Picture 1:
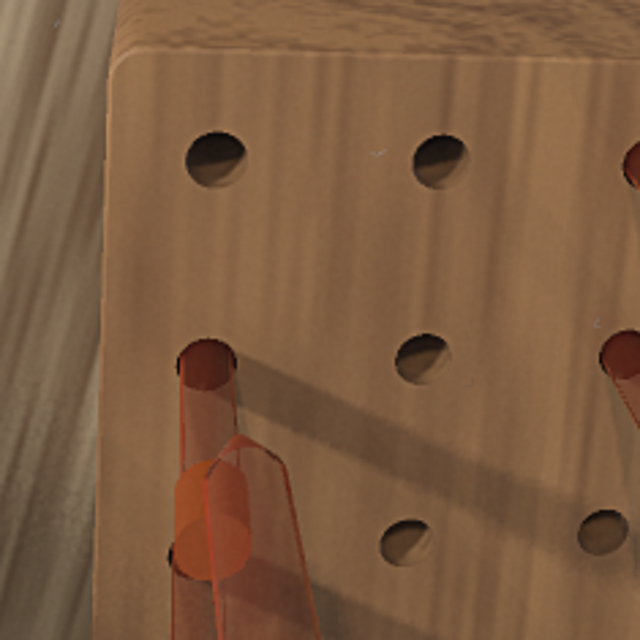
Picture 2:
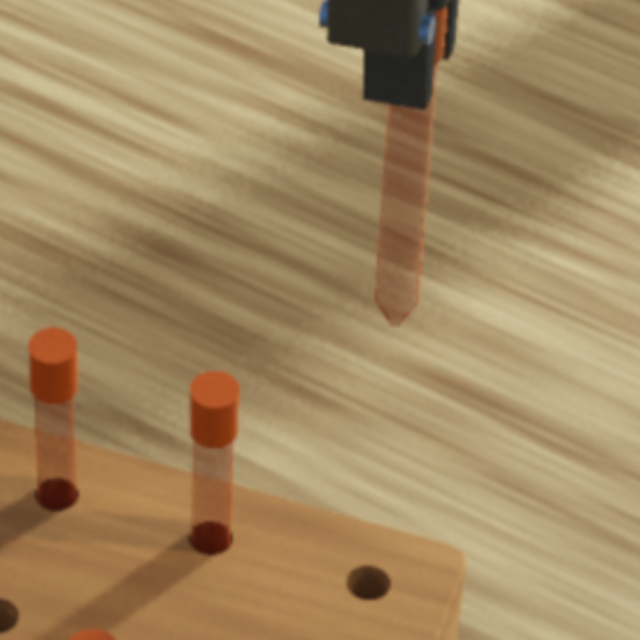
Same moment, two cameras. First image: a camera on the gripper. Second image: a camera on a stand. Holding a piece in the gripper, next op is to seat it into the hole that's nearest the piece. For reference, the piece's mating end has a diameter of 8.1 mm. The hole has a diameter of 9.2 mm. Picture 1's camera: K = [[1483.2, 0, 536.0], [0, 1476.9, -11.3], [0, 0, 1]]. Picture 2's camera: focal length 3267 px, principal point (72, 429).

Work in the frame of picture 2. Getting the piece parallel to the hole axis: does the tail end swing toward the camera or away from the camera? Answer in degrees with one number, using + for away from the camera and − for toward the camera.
2
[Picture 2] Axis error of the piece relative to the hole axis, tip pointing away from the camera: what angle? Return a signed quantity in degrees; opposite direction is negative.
2
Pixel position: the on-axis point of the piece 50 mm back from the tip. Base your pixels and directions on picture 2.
(408, 135)
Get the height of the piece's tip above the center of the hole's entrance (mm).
78 mm
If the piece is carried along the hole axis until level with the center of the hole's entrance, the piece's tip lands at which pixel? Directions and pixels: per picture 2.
(371, 585)
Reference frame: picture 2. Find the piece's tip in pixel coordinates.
(394, 323)
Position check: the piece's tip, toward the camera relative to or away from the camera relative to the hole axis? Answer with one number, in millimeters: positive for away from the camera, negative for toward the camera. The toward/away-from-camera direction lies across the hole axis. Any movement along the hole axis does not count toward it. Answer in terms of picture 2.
-1
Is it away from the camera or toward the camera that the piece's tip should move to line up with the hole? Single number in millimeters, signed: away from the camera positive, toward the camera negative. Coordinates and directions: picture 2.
1
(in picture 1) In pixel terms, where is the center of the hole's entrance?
(216, 160)
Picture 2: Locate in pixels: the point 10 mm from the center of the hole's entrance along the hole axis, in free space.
(371, 552)
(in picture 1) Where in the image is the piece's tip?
(239, 442)
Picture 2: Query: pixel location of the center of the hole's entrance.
(368, 582)
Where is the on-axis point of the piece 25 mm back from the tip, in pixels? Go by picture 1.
(264, 604)
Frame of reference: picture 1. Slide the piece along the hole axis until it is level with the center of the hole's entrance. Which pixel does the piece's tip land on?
(219, 155)
